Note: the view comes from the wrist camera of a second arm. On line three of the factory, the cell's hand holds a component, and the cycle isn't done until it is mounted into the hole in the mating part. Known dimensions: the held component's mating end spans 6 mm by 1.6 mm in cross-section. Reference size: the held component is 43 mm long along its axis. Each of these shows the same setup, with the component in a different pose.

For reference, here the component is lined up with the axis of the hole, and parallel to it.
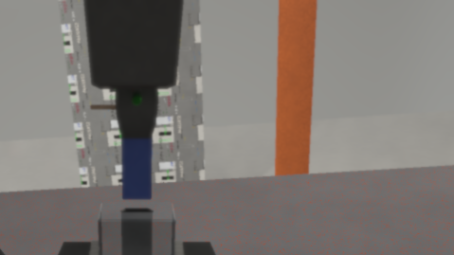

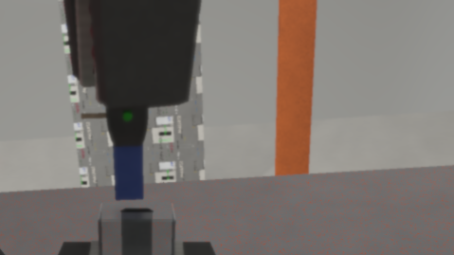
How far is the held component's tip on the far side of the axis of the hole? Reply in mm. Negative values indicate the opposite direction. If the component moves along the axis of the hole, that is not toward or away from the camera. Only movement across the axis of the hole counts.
3.5

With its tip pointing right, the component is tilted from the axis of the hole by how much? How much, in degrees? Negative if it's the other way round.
1

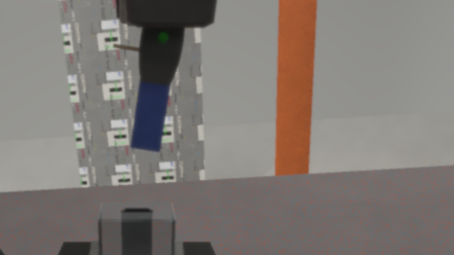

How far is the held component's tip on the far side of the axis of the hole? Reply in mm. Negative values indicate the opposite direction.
1.2

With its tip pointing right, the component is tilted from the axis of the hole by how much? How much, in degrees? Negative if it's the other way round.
-8

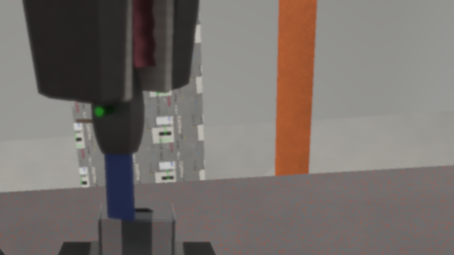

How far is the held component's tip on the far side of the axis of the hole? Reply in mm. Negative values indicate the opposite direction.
-8.0

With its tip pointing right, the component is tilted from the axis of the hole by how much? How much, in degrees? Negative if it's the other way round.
2

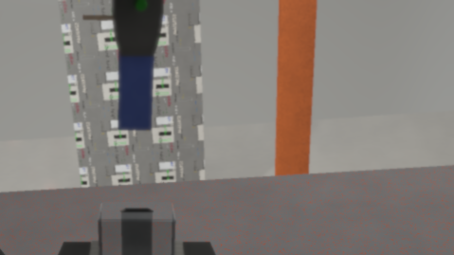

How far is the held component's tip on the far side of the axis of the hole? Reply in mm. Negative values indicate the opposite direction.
-8.2

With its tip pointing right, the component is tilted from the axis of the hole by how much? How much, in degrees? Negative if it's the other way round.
-1
